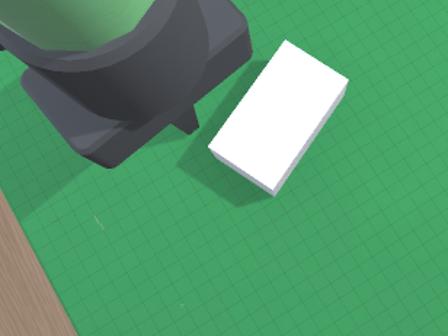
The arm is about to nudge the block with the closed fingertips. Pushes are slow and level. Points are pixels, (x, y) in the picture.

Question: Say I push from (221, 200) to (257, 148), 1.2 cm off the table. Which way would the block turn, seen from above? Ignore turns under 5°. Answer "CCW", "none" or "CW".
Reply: none
